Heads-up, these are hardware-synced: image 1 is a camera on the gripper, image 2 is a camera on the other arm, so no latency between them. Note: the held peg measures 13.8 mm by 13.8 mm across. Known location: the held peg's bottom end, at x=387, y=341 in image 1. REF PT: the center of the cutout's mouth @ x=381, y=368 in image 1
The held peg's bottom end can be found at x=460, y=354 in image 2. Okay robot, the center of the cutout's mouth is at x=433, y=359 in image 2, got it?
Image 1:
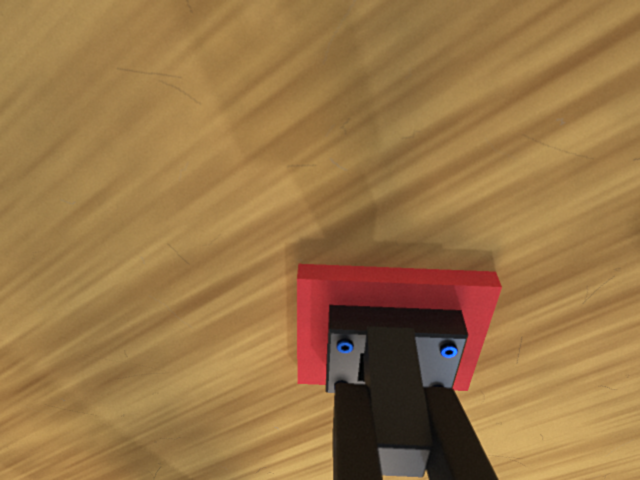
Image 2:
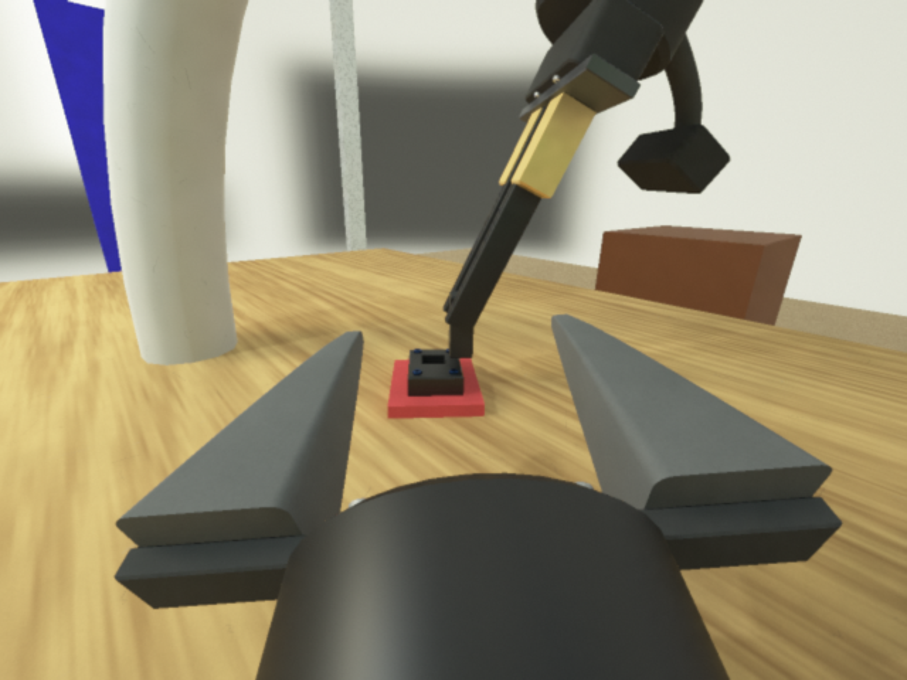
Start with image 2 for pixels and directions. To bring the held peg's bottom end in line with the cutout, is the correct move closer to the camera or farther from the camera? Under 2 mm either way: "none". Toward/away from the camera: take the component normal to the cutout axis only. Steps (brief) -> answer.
Image 2: tip at x=460, y=354, cutout at x=433, y=359
Image 1: tip at x=387, y=341, cutout at x=381, y=368
Let g be the gap along the axis, d the offset away from image 2's camera, and s the offset to the right in image 2
s ≈ 16.7 mm
In image 2 it looks 3.0 mm out along the axis: 0.92 g + 0.39 d - 0.01 s = 3.0
In image 1 it looks 2.7 mm across the axis (right is positive): -0.98 d + 0.21 s = 2.7
Solving: g = 3.1 mm, d = 0.8 mm
Answer: none
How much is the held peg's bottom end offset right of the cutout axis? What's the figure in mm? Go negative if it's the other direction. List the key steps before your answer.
Tip at x=460, y=354, cutout at x=433, y=359
Gap along the axis ≈ 3.1 mm
Pushed straight in, it lands at x=460, y=359
Its miss has a component of 26.9 px right
Scale that way ≈ 1.61 px/mm
Offset = 26.9 / 1.61 = 16.7 mm
Answer: 16.7
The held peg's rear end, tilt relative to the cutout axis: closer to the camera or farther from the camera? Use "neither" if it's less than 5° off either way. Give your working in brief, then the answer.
If it were straight, the held peg would be seen about 68° from end-on
It's seen about 68° from end-on
Its rear end leans 68 - 68 = 0°
Answer: neither
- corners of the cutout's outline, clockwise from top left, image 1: x=360, y=352, x=406, y=354, x=400, y=383, x=357, y=381
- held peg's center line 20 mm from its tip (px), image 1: x=393, y=397
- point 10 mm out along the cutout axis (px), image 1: x=383, y=394
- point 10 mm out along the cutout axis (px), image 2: x=433, y=344
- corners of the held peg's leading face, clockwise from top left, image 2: x=449, y=351, x=469, y=350, x=471, y=358, x=451, y=358
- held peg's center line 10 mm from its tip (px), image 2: x=460, y=339
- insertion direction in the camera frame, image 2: [-0.02, 0.94, 0.35]
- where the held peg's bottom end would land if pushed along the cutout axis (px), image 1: x=387, y=333
